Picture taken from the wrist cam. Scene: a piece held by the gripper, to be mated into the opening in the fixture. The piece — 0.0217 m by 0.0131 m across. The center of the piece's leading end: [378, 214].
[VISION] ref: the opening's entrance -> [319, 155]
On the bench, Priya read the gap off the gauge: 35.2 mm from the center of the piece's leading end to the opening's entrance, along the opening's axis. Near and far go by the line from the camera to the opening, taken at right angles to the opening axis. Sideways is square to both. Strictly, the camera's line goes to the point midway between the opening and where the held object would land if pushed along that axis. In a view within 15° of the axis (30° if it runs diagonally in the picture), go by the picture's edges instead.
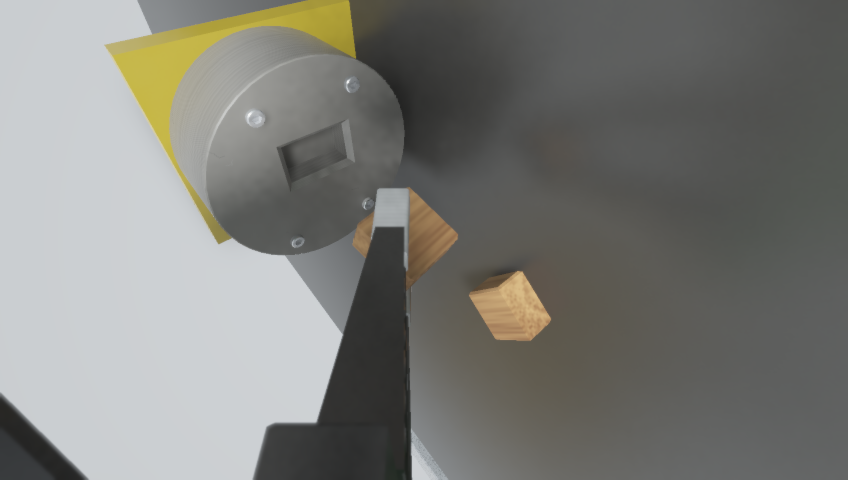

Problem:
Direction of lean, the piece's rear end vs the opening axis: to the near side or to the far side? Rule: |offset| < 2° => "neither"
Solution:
far side
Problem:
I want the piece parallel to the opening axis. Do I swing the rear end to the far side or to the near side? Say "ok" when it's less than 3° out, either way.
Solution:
near side
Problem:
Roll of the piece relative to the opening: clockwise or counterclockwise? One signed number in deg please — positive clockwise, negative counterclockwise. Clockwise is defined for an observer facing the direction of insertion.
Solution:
0
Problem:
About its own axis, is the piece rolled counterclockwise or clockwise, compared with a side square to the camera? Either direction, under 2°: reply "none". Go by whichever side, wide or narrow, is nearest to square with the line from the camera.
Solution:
clockwise
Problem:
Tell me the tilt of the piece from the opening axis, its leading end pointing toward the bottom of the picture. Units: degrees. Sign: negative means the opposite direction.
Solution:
-4
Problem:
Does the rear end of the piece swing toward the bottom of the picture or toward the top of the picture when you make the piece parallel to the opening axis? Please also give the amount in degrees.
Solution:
4° up
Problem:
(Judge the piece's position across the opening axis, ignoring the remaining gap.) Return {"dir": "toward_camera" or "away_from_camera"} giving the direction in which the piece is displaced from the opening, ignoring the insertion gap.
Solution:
{"dir": "away_from_camera"}
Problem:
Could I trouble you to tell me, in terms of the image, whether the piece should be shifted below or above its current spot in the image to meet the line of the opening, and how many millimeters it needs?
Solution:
Above, 1.8 mm
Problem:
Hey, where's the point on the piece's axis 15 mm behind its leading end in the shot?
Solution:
[412, 247]
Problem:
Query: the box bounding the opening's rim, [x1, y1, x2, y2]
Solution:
[283, 125, 350, 185]
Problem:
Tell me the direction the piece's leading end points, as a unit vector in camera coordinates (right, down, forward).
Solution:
[-0.71, -0.70, 0.12]
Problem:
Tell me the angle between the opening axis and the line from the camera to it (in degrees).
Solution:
40
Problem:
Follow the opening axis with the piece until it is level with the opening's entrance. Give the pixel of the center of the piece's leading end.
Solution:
[320, 163]
